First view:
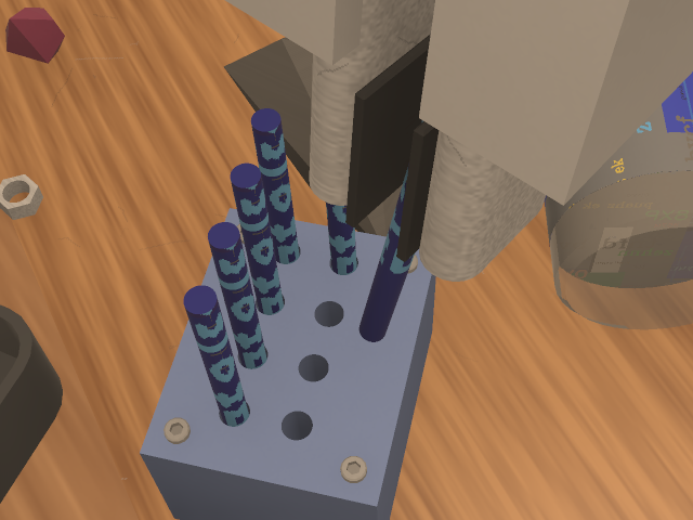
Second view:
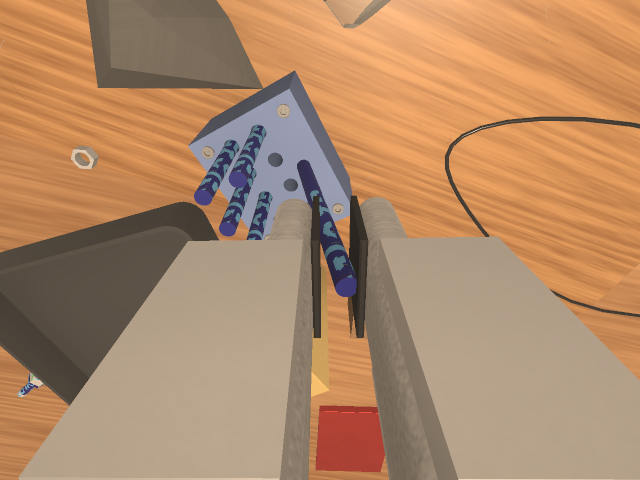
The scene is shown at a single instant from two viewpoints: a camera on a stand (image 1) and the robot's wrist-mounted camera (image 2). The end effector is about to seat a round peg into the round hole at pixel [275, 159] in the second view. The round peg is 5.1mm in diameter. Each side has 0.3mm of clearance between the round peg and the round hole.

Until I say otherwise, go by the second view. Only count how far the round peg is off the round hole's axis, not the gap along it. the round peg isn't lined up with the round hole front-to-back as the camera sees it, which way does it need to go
back, away from the camera
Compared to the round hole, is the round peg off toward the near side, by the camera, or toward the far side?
Toward the near side, 2.4 mm.
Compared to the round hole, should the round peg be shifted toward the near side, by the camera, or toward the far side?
Toward the far side, 2.4 mm.
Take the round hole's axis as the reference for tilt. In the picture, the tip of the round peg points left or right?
left
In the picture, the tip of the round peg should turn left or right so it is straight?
right
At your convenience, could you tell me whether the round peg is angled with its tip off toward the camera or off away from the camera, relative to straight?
Away
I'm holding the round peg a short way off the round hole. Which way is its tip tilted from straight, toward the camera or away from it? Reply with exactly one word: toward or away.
away
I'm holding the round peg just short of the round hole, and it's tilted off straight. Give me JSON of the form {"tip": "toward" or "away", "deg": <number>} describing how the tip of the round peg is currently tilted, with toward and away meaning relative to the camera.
{"tip": "away", "deg": 4.3}
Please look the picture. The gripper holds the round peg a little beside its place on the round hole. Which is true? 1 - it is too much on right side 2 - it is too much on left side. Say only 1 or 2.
1
